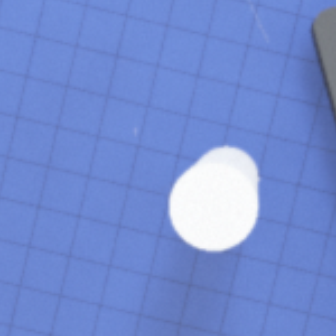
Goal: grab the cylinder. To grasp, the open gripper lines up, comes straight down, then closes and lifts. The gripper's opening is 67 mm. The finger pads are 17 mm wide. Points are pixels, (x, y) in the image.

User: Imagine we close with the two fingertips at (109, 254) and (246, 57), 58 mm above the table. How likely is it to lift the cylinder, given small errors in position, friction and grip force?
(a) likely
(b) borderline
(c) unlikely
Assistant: c
